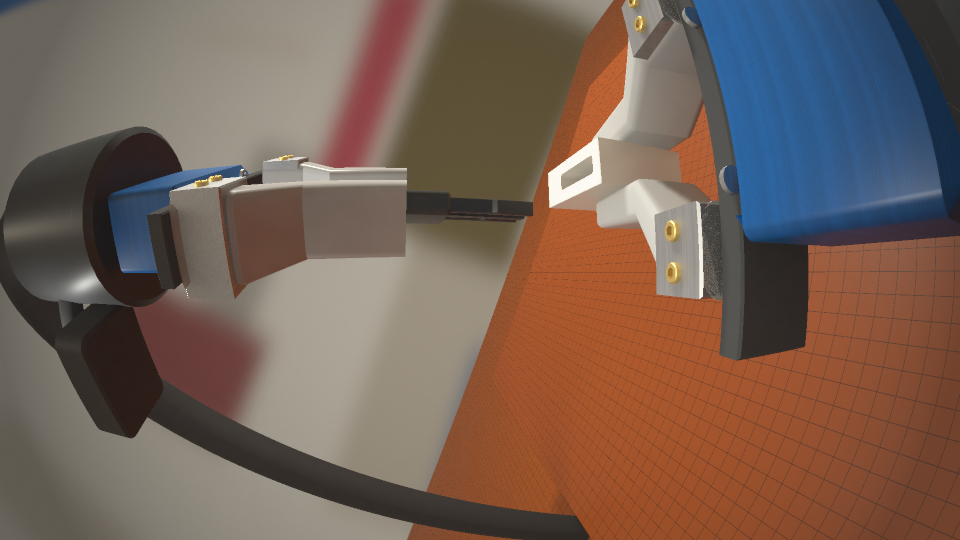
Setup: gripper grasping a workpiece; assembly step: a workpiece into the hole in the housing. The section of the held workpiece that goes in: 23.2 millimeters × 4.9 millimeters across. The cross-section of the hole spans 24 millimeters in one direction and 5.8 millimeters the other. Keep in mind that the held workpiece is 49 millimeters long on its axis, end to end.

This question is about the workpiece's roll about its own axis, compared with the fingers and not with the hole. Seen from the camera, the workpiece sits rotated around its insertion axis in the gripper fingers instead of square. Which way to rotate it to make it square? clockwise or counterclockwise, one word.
clockwise
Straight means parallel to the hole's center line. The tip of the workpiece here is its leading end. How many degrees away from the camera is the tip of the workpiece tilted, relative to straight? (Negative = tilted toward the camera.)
1.7°
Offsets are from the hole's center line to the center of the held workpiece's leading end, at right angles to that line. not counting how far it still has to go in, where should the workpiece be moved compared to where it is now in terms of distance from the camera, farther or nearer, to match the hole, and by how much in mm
nearer, 20.4 mm
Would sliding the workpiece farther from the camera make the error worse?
Yes
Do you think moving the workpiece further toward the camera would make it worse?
No
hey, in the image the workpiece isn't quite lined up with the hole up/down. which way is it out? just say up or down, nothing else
down
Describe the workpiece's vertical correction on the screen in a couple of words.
Move it up
